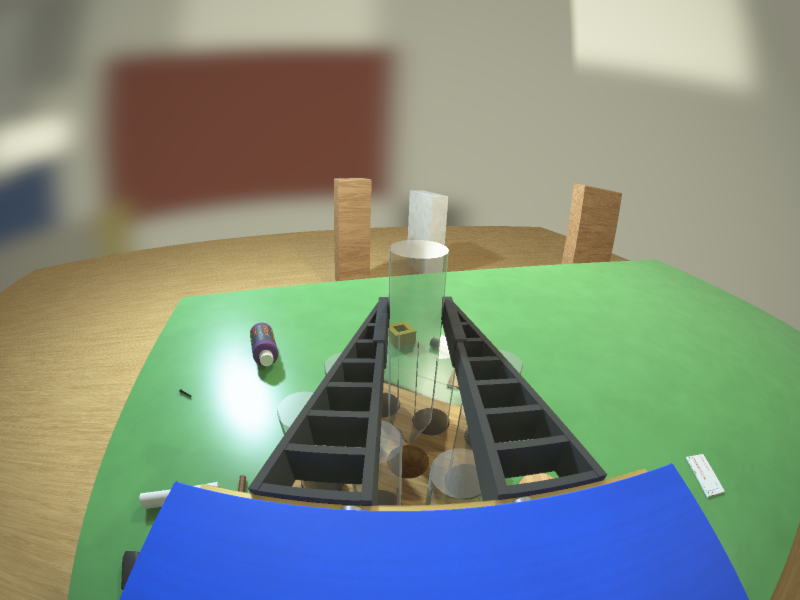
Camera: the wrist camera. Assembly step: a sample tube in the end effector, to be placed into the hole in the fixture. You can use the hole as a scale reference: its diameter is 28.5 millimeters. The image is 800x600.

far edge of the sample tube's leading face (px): (408, 435)
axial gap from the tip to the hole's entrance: 17.2 mm
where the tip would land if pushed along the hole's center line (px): (407, 454)
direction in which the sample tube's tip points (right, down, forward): [-0.02, 0.89, 0.46]
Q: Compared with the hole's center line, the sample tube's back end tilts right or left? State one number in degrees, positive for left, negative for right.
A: -1
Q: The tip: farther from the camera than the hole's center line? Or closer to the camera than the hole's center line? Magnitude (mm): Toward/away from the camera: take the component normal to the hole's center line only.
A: 5.7 mm farther
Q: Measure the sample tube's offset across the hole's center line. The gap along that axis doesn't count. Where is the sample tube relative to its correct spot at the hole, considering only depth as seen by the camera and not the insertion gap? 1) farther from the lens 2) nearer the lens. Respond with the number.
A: 1
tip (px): (408, 439)
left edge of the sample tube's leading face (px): (403, 439)
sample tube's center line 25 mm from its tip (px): (410, 413)
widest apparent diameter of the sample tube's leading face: 10 px
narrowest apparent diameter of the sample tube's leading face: 8 px
